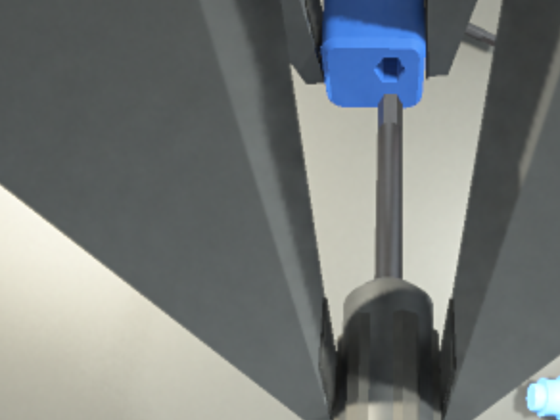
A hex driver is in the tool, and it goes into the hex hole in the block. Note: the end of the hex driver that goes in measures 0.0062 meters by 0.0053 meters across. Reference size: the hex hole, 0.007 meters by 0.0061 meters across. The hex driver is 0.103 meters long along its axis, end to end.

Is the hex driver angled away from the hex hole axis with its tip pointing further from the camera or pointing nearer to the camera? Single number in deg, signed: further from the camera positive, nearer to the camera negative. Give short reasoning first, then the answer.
If it were straight, the hex driver would be seen about 46° from end-on
It's seen about 38° from end-on
Its rear end leans 46 - 38 = 8° nearer to the camera, so its tip points further from the camera
Answer: 8
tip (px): (390, 103)
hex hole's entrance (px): (389, 70)
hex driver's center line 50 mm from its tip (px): (388, 272)
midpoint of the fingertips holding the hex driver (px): (387, 393)
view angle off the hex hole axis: 44°
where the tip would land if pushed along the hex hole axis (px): (390, 70)
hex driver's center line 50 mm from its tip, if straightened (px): (388, 290)
